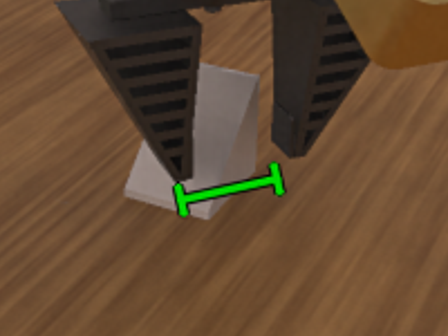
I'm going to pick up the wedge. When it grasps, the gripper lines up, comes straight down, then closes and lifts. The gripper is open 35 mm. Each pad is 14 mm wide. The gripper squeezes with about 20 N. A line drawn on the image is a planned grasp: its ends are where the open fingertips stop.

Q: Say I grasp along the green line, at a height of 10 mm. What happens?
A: It slips out of the fingers as they lift.
